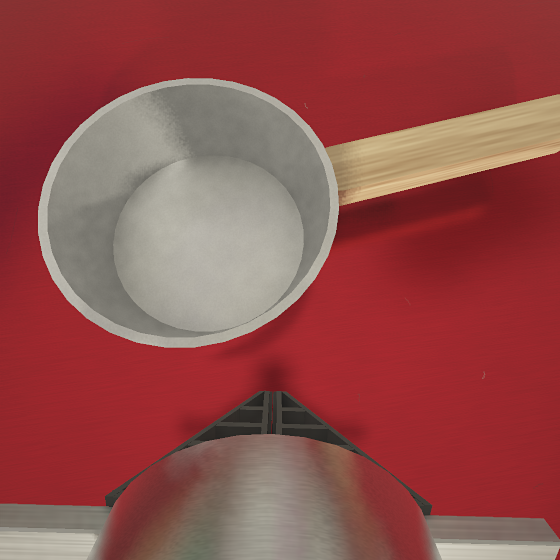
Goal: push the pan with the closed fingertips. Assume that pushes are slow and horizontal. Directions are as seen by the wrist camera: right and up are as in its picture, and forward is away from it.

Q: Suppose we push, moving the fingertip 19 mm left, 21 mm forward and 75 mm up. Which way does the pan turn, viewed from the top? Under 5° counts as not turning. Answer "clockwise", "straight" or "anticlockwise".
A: straight

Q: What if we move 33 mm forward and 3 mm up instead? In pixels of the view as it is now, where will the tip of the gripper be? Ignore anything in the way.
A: (274, 368)

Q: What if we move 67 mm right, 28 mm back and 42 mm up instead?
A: (514, 283)

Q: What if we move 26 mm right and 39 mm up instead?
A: (345, 292)

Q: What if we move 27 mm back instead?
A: (270, 436)
